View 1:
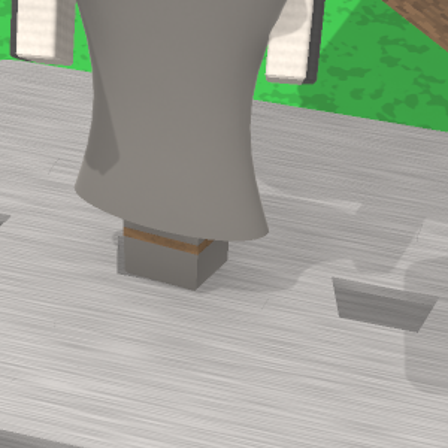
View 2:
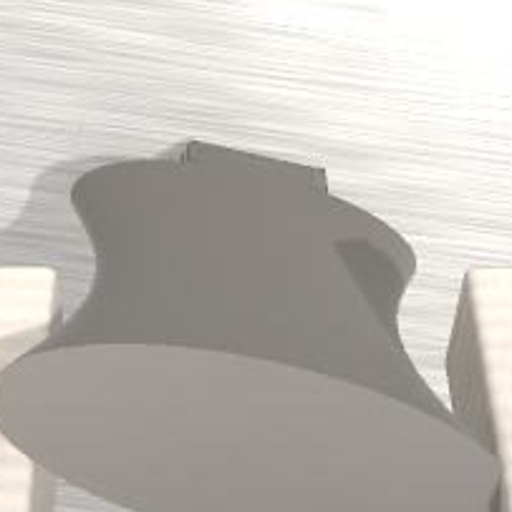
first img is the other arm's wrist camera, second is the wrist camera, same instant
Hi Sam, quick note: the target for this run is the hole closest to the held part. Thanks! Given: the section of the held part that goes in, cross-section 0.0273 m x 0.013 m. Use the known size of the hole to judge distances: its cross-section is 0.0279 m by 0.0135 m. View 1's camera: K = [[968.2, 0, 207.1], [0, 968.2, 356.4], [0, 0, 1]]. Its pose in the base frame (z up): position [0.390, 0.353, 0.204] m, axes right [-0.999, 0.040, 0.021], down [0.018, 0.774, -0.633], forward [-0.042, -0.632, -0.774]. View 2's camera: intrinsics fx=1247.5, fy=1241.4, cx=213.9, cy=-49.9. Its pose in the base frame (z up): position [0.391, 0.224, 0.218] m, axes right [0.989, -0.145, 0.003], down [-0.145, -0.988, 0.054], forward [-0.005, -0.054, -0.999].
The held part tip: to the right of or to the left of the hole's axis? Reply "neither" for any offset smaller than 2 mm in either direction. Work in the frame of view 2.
Left
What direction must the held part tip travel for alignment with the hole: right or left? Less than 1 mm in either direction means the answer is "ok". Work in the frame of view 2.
Right
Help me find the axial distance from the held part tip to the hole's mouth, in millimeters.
1
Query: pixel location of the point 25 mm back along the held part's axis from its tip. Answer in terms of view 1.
x=170, y=189
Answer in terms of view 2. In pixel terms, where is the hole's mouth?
x=257, y=201
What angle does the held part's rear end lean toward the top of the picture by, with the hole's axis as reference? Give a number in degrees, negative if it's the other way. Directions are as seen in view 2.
-3
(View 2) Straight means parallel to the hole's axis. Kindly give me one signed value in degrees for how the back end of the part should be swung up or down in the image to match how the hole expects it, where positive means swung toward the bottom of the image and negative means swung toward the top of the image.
-3°
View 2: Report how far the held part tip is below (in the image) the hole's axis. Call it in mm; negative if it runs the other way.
-2
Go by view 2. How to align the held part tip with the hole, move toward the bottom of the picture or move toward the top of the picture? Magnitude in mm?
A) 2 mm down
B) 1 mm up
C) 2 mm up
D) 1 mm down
A
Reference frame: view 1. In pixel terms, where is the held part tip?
x=169, y=266
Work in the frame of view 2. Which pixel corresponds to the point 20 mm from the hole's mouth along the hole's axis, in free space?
x=262, y=237
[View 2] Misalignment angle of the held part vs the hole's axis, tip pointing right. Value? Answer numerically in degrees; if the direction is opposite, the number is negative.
1
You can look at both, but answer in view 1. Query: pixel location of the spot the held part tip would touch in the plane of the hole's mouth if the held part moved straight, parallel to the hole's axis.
x=169, y=269
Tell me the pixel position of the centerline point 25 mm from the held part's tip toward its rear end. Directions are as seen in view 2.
x=244, y=243
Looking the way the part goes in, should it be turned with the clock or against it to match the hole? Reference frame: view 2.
Against it
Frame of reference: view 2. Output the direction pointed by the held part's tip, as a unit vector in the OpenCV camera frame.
[0.01, -0.10, 1.00]
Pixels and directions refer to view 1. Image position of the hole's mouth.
x=161, y=262
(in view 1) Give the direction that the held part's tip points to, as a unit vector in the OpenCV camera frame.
[-0.04, 0.67, 0.75]
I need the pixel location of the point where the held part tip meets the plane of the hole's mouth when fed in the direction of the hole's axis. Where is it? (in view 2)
x=241, y=188
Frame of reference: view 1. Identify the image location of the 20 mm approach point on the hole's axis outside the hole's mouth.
x=159, y=205
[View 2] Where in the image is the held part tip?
x=241, y=190
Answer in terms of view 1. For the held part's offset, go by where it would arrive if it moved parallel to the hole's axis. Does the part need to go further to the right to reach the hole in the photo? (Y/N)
N
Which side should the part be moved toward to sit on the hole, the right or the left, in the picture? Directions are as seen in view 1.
left
